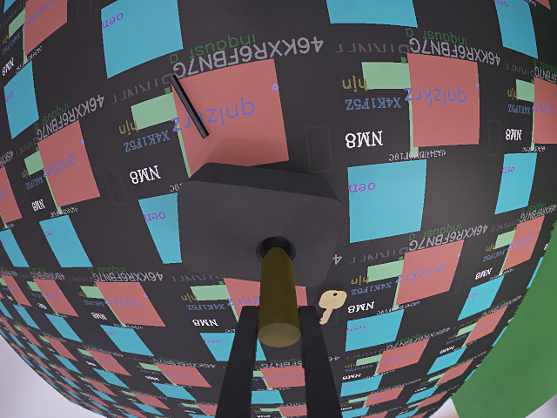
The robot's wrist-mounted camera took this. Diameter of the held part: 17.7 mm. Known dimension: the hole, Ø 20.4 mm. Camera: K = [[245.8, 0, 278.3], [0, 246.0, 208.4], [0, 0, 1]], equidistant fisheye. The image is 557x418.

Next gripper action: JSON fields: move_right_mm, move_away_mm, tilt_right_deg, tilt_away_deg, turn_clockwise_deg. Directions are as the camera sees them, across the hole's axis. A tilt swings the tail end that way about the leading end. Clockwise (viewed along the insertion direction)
{"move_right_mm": -0.5, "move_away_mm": -0.8, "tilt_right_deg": -1, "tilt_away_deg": 0, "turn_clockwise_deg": 0}

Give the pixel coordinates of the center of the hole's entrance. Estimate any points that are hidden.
(275, 252)

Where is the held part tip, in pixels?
(276, 255)

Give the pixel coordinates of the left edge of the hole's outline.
(259, 252)

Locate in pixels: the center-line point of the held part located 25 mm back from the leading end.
(277, 282)

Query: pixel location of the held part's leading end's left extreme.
(267, 255)

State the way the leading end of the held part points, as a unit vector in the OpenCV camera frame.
[-0.03, -0.41, 0.91]

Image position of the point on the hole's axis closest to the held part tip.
(275, 253)

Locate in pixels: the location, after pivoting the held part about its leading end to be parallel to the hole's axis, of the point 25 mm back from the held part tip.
(276, 282)
